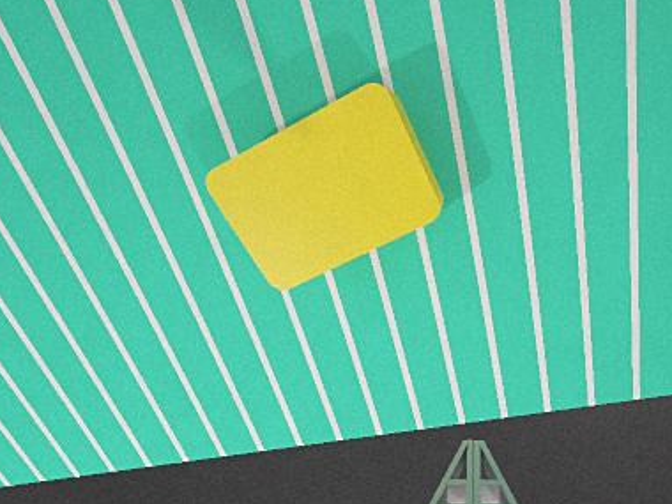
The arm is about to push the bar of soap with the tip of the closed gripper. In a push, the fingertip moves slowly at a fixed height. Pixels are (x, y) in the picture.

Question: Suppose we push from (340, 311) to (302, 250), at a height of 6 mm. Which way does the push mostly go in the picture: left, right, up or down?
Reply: up

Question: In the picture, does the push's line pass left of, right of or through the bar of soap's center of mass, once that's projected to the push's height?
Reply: Left of it

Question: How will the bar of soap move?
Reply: It slides, and turns clockwise by about 15° (seen from above).
